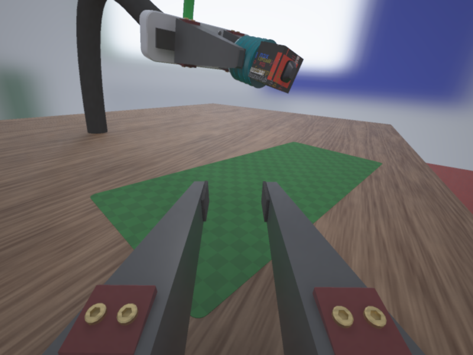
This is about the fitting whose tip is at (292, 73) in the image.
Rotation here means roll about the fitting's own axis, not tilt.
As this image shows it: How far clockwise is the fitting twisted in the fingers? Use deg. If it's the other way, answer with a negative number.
+13
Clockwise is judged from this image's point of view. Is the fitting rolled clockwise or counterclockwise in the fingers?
clockwise
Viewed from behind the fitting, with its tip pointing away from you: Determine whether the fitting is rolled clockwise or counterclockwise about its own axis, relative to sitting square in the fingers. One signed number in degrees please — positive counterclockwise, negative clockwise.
+13
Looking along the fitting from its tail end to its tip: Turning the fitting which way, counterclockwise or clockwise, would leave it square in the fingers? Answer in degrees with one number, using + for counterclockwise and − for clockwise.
-13
